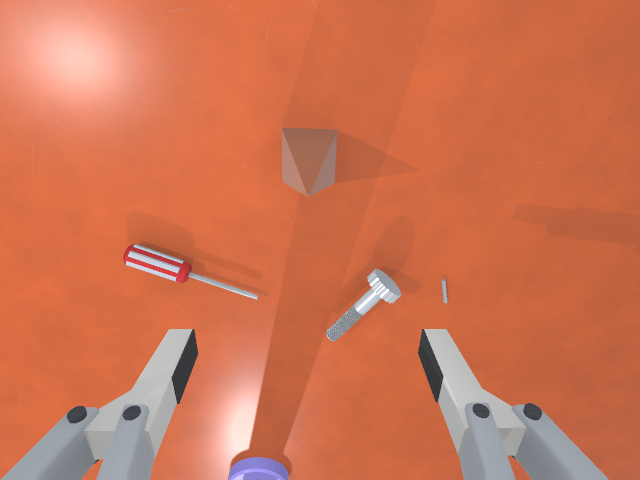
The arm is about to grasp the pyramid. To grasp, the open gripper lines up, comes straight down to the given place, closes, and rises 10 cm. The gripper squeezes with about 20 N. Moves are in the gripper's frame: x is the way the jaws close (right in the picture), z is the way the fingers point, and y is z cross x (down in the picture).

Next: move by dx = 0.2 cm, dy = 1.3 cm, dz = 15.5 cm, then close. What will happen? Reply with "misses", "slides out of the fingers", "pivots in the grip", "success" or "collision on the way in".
misses

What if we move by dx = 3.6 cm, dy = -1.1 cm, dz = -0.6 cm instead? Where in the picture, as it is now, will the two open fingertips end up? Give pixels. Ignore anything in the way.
(289, 327) and (526, 327)

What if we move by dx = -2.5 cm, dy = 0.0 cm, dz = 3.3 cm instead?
(161, 292) and (347, 292)

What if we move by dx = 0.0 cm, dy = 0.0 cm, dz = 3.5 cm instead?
(217, 290) and (400, 290)

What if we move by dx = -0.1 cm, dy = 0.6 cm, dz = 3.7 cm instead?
(217, 298) and (396, 298)

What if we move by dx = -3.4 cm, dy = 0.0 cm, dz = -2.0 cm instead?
(77, 382) and (336, 381)

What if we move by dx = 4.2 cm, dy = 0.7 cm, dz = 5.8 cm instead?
(307, 276) and (466, 277)

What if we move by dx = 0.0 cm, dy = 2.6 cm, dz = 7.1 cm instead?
(235, 293) and (382, 293)
